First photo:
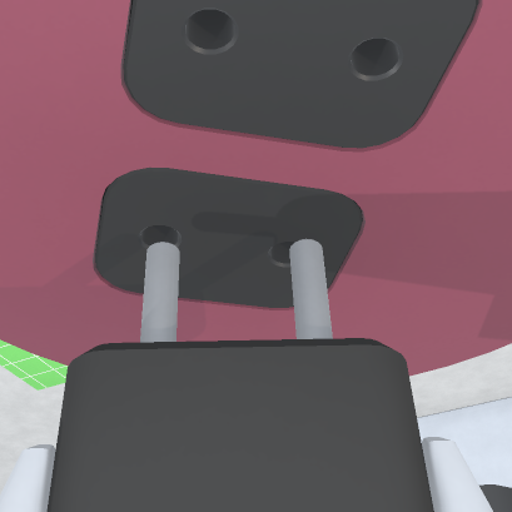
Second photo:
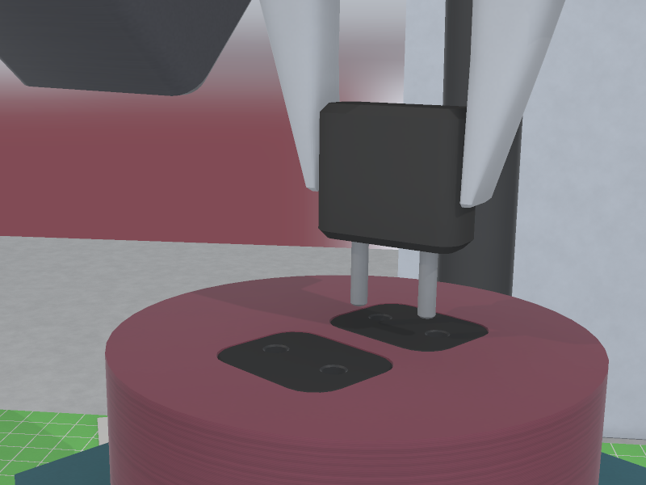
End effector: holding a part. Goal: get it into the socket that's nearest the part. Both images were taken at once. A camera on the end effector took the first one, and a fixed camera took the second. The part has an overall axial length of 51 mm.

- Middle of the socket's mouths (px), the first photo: [225, 246]
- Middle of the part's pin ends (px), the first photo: [234, 248]
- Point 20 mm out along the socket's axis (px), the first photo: [226, 372]
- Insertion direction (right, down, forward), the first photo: [-0.01, -0.73, 0.68]
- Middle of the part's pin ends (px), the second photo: [391, 310]
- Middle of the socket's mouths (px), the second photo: [408, 325]
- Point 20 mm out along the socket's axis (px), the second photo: [410, 249]
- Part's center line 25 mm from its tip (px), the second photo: [394, 211]
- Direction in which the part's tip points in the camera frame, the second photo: [-0.01, 0.98, 0.21]
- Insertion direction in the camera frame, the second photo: [-0.01, 0.98, 0.21]
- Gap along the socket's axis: 5.4 mm
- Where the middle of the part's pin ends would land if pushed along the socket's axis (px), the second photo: [391, 331]
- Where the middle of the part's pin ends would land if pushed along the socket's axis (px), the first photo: [233, 216]

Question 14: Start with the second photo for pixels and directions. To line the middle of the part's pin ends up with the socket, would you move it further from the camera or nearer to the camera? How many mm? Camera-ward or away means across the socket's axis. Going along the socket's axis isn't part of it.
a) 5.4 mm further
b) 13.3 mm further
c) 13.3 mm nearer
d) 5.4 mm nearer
a

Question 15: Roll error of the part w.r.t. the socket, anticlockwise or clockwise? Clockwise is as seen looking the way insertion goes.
Anticlockwise

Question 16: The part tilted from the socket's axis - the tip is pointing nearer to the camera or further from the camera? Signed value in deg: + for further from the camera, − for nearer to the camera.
0

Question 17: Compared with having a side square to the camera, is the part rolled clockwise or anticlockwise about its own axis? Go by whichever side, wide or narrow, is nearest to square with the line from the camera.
Clockwise

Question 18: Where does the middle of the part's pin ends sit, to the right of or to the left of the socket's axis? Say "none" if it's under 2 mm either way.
Left

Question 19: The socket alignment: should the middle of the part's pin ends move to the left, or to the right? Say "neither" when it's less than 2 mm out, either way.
Right
